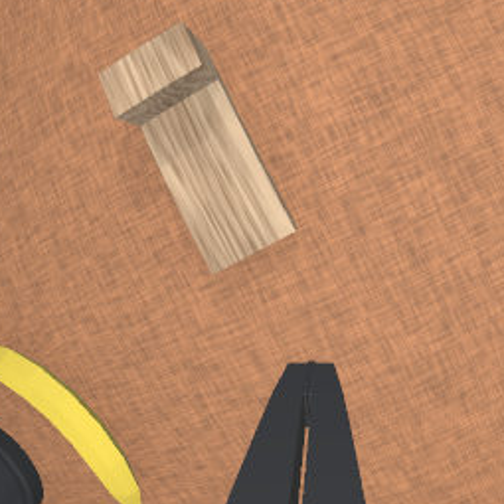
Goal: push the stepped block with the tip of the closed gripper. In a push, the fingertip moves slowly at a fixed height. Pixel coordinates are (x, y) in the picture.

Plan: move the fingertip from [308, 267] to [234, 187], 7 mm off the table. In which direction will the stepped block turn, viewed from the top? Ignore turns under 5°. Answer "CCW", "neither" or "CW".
neither
